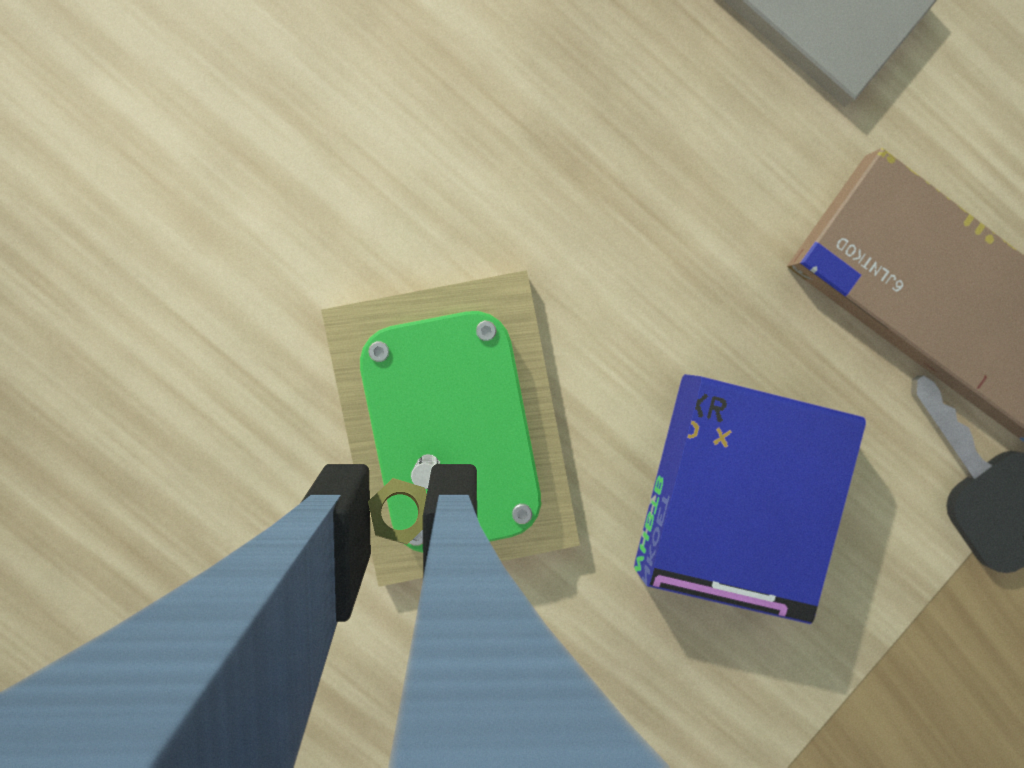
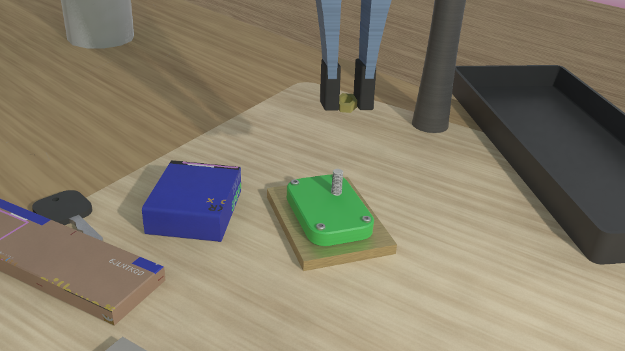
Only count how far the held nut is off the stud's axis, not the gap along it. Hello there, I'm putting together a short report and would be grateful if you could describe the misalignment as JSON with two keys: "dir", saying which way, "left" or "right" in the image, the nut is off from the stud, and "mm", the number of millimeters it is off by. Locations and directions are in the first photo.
{"dir": "left", "mm": 1.7}
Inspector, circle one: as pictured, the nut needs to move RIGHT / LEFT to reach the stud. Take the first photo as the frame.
Right
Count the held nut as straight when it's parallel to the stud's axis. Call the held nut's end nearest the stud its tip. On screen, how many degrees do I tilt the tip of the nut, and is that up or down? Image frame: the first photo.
16°, up
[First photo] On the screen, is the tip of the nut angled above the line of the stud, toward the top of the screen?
No
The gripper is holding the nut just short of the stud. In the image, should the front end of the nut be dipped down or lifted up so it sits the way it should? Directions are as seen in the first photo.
up
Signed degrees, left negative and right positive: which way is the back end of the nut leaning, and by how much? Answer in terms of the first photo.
+7°
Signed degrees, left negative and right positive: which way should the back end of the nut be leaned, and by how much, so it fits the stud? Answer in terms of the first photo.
-7°
